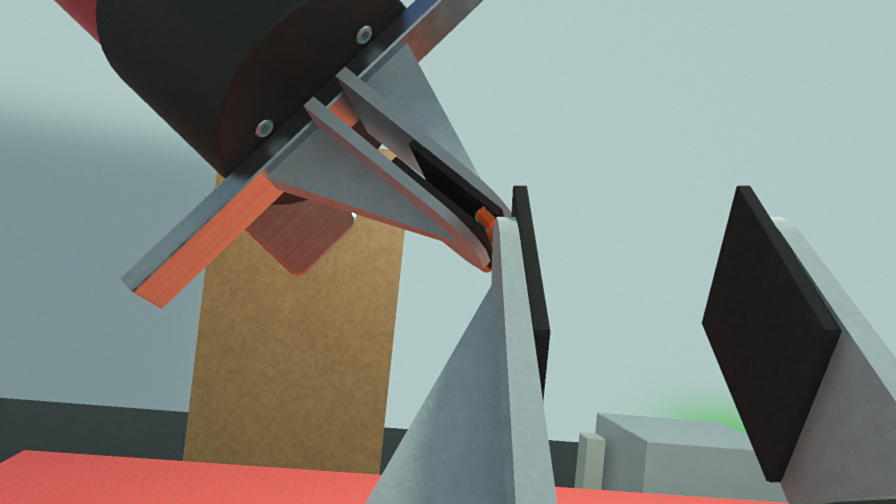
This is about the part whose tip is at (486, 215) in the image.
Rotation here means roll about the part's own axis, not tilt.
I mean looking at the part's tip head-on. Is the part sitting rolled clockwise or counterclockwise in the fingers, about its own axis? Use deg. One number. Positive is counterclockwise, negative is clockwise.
-6
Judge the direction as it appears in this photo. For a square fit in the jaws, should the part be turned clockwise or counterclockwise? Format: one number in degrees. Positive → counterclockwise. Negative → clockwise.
6
